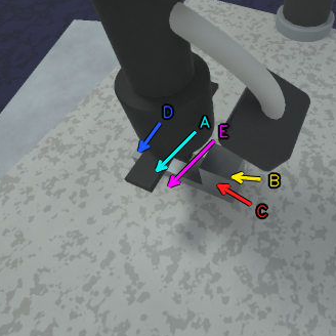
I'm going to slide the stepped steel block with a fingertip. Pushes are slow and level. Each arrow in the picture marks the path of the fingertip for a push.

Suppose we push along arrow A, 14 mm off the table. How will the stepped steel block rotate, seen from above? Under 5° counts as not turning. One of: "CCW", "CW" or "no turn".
CCW
